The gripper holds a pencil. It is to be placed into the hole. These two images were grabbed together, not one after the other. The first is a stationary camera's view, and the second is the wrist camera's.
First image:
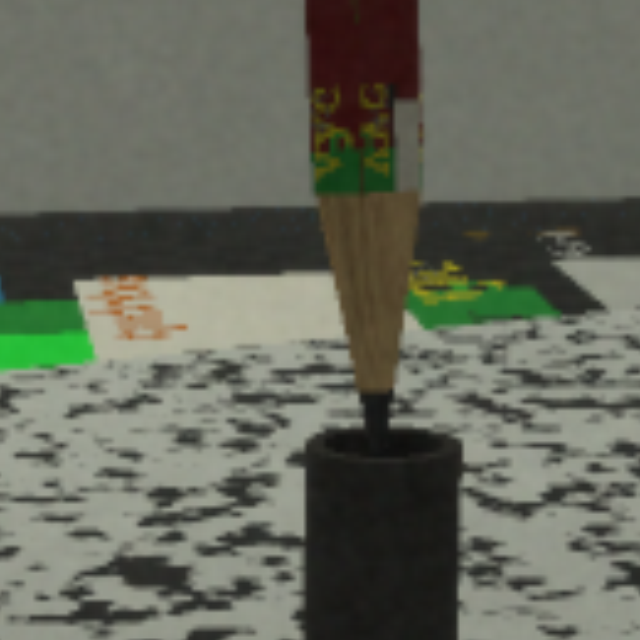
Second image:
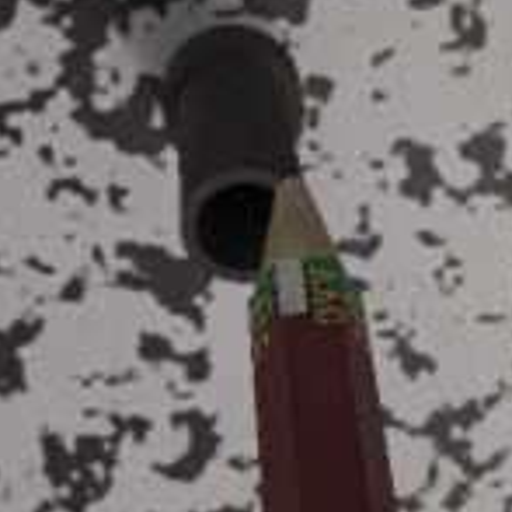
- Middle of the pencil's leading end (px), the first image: (378, 454)
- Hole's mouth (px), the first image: (383, 443)
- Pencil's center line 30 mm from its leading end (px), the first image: (366, 117)
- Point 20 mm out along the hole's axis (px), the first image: (386, 230)
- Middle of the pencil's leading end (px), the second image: (288, 158)
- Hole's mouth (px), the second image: (245, 227)
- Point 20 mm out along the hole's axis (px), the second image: (254, 326)
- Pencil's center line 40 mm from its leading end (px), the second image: (319, 421)
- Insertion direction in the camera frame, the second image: [-0.10, -0.48, 0.87]
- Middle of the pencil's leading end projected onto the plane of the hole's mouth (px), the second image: (287, 152)
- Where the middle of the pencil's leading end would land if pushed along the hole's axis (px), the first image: (378, 469)
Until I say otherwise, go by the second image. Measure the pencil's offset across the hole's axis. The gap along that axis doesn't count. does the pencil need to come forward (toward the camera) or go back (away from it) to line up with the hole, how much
back, 9 mm
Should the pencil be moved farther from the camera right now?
Yes
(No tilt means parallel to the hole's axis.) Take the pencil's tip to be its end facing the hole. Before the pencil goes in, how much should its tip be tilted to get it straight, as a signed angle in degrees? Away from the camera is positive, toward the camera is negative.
+8°
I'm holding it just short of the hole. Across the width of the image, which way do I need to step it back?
To the left.
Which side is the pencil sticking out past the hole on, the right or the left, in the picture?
right
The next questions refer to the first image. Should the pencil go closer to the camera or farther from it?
Farther
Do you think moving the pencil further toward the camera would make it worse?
Yes
